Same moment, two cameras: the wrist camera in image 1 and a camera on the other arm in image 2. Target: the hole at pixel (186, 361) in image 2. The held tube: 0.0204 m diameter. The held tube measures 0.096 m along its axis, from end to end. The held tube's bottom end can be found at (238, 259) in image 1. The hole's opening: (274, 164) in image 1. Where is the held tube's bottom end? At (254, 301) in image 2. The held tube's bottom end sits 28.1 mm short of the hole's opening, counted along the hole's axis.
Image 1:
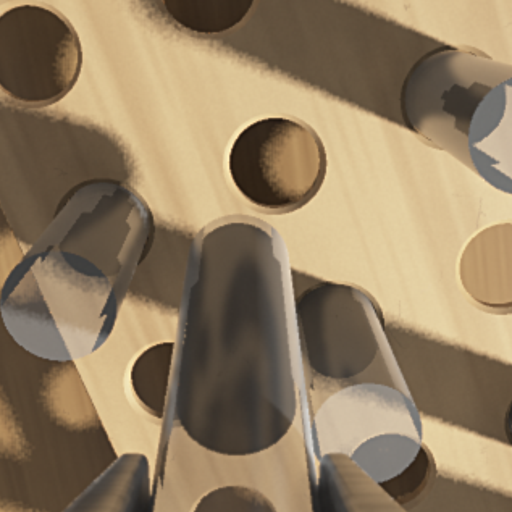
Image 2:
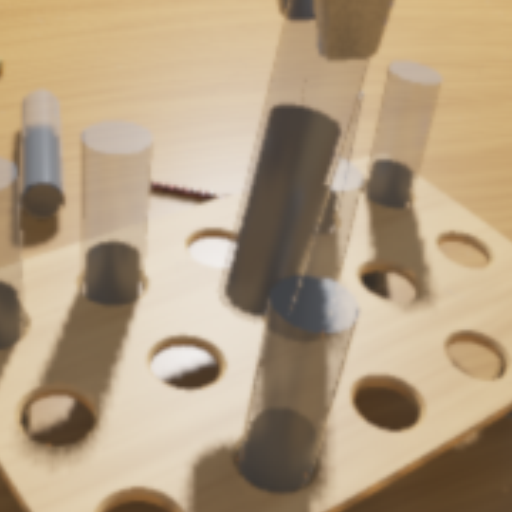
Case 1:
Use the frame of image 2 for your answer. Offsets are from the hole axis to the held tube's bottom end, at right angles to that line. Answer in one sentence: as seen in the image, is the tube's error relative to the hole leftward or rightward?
Its error is rightward.
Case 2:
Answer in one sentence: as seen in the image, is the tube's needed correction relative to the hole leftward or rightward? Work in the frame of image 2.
Its needed correction is leftward.
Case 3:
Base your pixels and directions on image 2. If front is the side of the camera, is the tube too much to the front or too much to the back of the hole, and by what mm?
Too much to the front, 3 mm.
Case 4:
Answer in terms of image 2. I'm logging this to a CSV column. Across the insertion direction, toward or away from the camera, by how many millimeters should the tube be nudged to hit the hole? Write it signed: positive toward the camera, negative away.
-3
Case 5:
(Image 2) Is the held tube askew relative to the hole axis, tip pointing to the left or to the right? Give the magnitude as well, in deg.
left, 5.5°
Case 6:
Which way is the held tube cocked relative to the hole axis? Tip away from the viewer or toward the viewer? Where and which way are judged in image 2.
toward
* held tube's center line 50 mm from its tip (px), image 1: (236, 391)
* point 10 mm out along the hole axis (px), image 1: (276, 173)
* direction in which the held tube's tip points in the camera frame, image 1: [0.01, -0.37, 0.93]
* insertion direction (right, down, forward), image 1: [0.00, -0.27, 0.96]
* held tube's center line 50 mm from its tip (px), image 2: (301, 135)
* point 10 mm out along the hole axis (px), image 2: (189, 335)
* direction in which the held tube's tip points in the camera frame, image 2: [-0.11, 0.70, 0.71]
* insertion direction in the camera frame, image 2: [-0.01, 0.70, 0.72]
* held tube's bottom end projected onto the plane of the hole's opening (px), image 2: (241, 376)
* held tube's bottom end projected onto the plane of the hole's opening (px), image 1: (238, 224)
